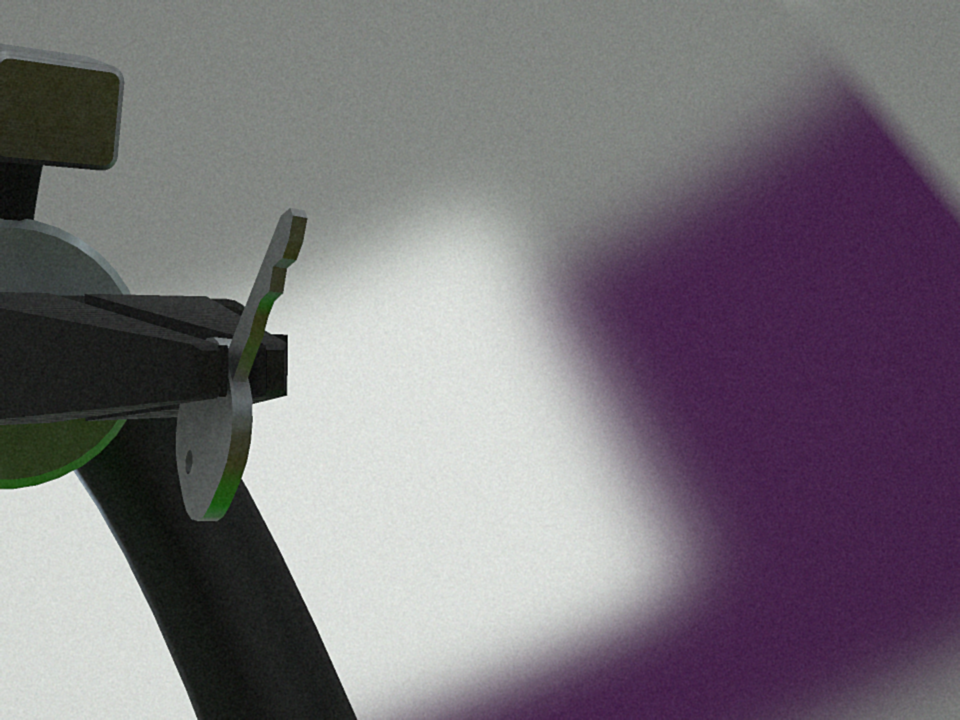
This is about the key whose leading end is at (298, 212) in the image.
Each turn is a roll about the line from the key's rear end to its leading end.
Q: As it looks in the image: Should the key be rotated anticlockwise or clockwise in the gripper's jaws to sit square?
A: anticlockwise
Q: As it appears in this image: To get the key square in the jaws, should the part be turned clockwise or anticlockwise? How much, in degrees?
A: anticlockwise, 8.2°
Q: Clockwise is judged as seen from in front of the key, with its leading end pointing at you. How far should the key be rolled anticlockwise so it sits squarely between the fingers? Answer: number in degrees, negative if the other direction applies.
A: 8.2
